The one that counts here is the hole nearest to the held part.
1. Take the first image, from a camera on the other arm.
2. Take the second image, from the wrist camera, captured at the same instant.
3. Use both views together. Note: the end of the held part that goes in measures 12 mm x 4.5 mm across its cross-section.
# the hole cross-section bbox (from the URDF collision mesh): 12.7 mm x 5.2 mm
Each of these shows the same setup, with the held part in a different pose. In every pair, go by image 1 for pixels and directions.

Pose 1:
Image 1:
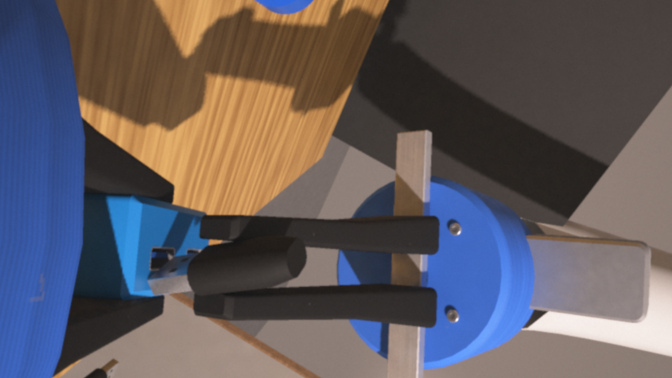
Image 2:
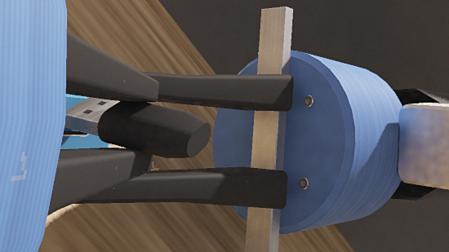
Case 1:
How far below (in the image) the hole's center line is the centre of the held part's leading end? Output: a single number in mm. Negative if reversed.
4
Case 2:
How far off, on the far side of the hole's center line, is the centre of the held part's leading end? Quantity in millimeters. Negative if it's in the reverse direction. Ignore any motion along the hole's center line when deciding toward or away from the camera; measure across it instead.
-2
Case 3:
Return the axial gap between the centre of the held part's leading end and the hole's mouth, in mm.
2

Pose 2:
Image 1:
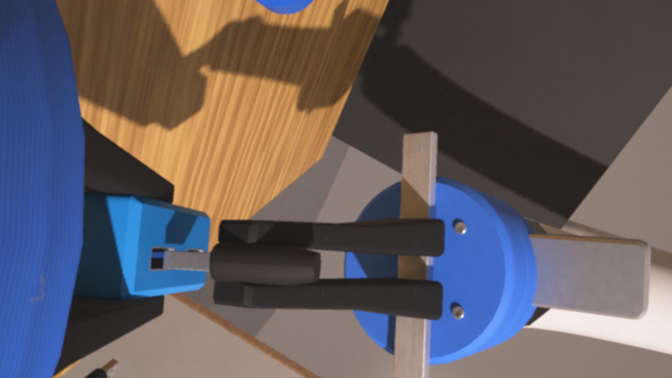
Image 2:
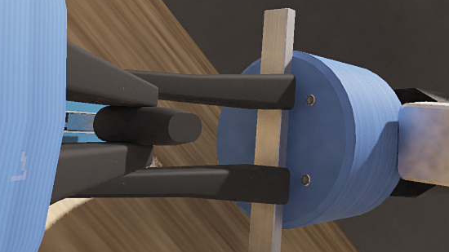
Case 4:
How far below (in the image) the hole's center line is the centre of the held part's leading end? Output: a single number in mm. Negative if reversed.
0
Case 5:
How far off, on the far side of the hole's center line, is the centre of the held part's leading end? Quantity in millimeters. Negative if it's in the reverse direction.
0
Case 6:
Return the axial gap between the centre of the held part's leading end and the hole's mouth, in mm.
3

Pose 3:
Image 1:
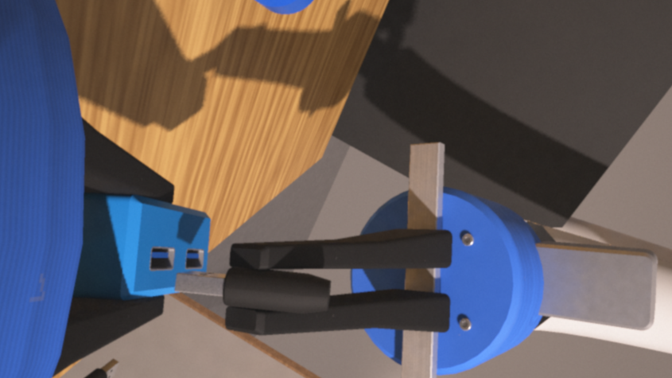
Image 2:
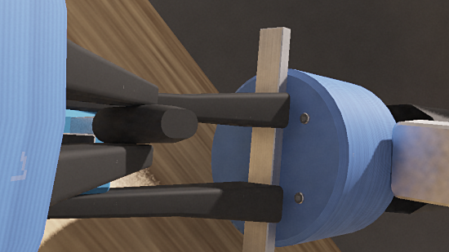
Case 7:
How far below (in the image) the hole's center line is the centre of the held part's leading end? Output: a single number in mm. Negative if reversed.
5
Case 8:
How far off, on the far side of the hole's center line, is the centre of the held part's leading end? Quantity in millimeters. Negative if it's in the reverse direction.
0
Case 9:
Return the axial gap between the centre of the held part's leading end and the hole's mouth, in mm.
6

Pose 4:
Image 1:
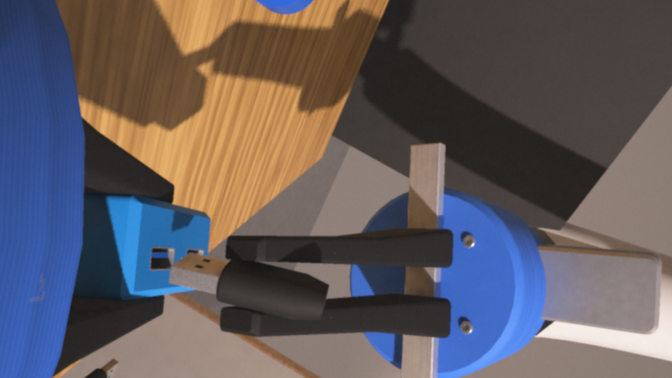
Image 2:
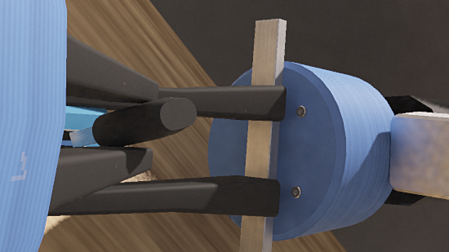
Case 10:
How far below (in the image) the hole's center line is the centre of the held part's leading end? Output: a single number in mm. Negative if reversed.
2
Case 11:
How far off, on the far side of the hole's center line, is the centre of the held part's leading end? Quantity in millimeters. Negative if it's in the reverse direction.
-4
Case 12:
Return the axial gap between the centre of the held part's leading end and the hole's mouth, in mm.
6
